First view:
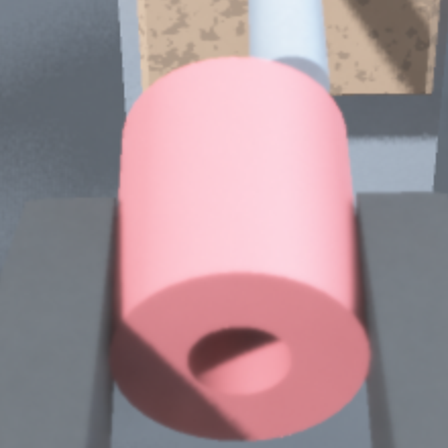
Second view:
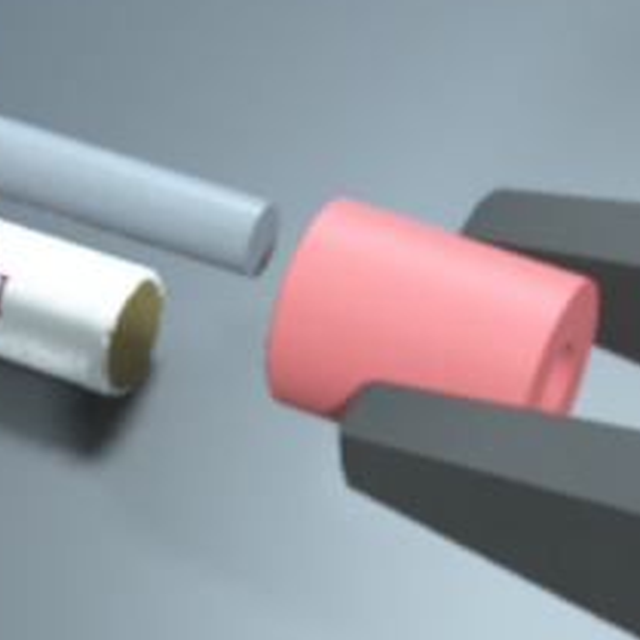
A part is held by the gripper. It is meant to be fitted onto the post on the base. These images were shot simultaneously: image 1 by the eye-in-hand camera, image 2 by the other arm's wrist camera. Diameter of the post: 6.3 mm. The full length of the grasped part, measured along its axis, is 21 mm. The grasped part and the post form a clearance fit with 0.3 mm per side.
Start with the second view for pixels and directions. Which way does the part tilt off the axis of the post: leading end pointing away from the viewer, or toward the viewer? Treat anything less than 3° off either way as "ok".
ok
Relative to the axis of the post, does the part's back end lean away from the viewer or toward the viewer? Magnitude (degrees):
away, 1.4°
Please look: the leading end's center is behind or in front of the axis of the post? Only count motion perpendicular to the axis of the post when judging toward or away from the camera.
in front
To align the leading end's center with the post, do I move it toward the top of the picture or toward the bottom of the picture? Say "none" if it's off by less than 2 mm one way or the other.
up
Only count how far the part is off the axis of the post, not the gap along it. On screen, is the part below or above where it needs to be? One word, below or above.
below
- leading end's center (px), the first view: x=234, y=141
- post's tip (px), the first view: x=290, y=87
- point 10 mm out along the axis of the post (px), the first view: x=295, y=171
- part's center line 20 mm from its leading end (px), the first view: x=238, y=344
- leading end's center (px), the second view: x=310, y=300
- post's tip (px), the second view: x=262, y=241
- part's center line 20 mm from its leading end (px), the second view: x=540, y=379
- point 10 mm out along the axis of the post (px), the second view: x=374, y=276
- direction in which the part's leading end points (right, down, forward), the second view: [-0.91, -0.34, 0.21]
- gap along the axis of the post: 6.4 mm
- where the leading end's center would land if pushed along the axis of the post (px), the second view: x=238, y=277
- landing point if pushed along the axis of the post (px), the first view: x=233, y=88
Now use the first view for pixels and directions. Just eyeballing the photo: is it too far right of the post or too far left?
It's too far left.
